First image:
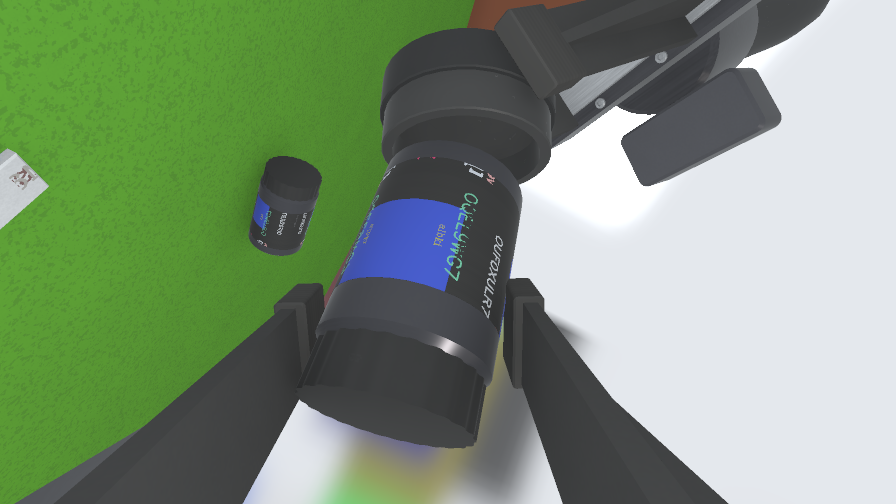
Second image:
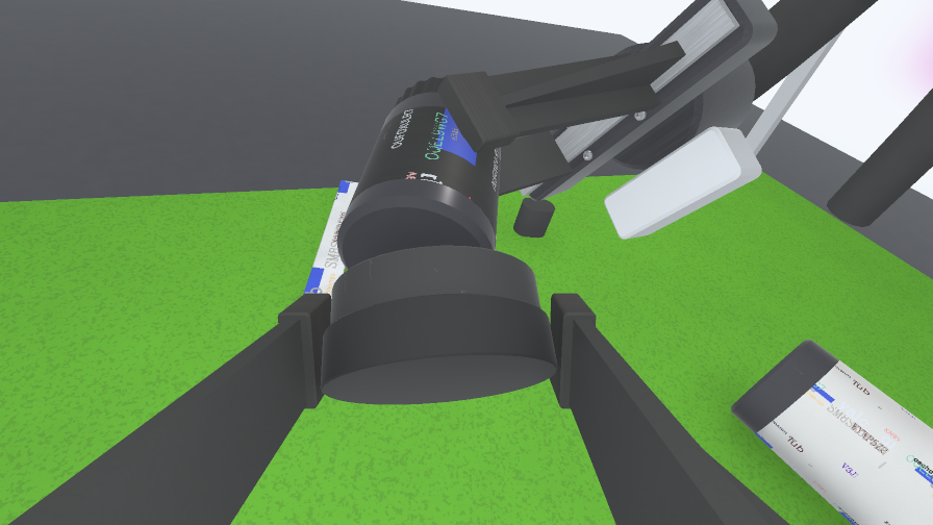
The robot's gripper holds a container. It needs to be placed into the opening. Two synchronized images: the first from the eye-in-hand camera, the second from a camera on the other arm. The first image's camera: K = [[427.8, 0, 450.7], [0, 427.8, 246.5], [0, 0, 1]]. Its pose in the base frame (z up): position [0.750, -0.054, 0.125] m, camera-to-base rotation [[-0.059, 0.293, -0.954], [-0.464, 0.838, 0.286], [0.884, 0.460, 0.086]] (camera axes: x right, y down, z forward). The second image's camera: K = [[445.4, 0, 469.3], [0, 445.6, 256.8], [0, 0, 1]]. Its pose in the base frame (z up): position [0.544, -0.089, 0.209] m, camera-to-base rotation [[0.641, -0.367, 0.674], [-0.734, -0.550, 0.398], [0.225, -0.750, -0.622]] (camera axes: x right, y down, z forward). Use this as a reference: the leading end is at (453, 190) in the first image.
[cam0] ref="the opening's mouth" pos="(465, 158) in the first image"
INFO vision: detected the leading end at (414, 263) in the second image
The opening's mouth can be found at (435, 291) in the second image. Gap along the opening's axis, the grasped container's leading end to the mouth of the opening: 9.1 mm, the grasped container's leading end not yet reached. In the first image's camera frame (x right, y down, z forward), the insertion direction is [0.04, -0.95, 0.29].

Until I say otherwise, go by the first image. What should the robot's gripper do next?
Swing the container's back end 10° right and 18° farther from the camera, pivoting on its leading end. Move the container 3 mm right and 4 mm closer to the camera. Then guide it straight in.
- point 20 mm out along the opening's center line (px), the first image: (463, 218)
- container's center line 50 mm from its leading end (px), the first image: (410, 336)
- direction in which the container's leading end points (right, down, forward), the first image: [0.22, -0.80, 0.56]
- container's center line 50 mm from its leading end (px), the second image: (438, 159)
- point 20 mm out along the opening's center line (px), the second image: (431, 225)
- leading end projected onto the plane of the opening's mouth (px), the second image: (416, 294)
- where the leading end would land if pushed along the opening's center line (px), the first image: (455, 164)
